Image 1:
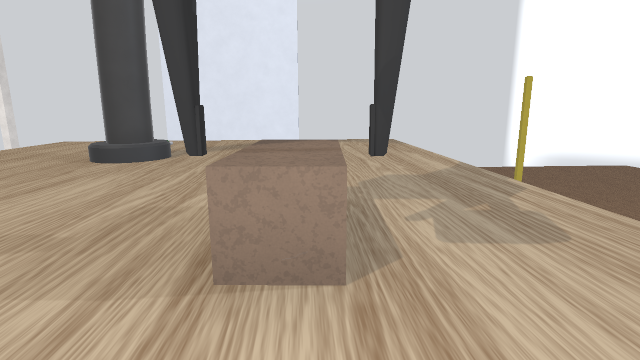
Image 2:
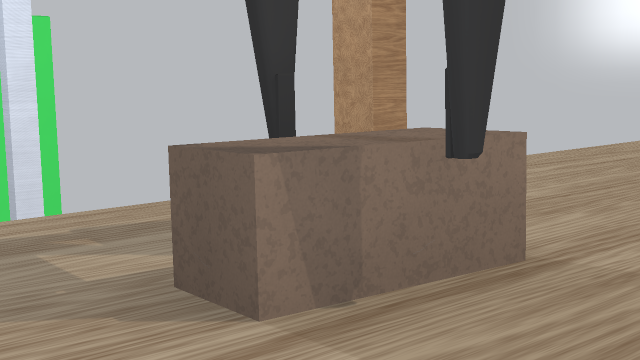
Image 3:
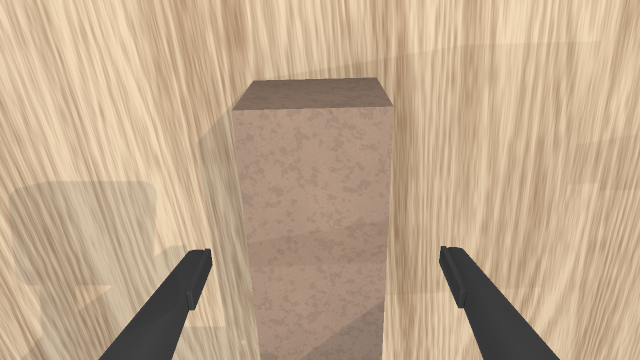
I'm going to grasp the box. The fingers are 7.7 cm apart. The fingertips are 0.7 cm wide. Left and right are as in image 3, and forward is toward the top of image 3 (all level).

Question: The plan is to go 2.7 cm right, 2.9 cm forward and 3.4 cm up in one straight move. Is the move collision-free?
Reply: Yes.
